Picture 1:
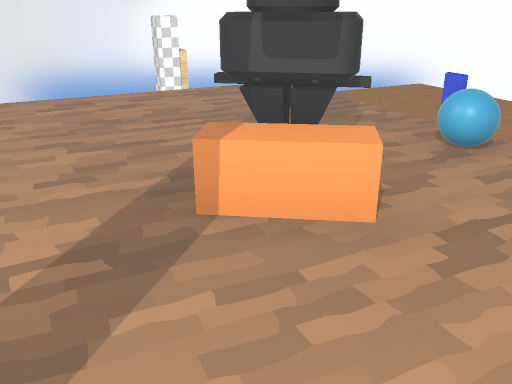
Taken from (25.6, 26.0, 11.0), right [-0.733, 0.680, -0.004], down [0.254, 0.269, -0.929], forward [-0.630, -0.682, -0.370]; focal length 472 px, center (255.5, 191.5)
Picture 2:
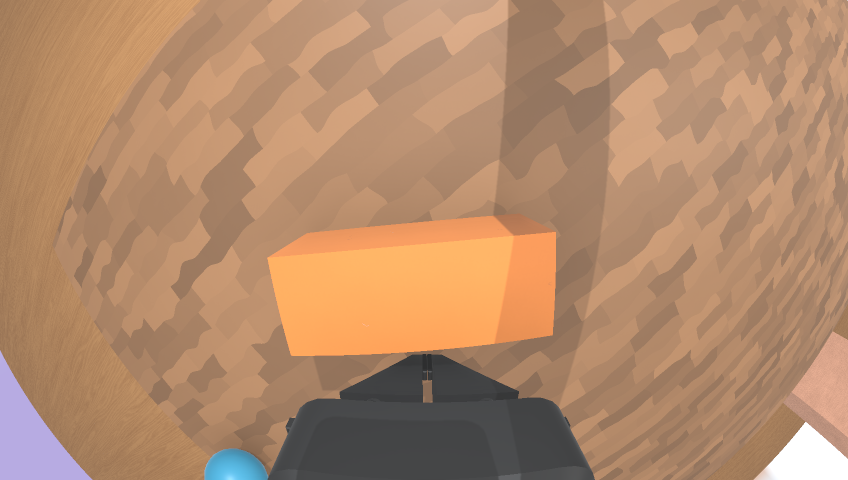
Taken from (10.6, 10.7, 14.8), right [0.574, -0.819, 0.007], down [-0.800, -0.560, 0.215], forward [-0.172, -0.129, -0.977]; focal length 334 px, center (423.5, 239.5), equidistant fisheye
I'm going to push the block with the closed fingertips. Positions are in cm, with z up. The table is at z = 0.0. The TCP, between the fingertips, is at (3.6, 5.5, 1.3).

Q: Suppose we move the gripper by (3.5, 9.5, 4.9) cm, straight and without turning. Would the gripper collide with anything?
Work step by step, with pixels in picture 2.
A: Path of the gripper's tip: (426, 358) to (230, 189)
Height above the table: 1.3 cm to 6.2 cm
After 1.5 cm, a finger hits the block at (359, 354).
Answer: Yes.
